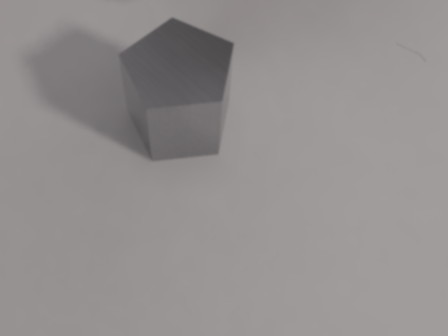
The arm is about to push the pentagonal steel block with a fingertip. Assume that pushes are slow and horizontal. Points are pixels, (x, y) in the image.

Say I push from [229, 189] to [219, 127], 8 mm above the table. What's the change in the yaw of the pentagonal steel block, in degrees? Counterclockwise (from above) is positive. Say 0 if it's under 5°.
43
